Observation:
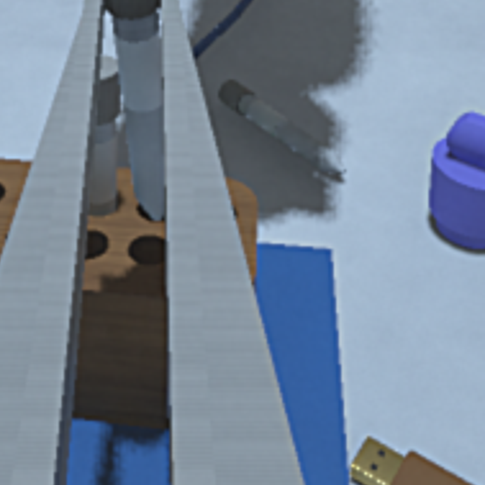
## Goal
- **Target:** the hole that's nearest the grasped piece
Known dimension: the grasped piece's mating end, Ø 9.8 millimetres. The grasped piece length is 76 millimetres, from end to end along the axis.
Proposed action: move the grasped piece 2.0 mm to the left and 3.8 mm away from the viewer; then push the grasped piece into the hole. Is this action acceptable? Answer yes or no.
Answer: No. Swing the grasped piece's upper end 5° to the right and 8° away from the viewer, pivoting on its tip. Then make that move, and guide it straight in.
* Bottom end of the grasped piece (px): (157, 216)
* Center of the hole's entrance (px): (149, 249)
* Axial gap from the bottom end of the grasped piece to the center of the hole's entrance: 13.5 mm
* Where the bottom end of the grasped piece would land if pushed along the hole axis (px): (157, 260)
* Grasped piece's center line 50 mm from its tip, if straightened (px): (158, 34)
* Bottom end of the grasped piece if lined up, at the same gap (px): (149, 206)
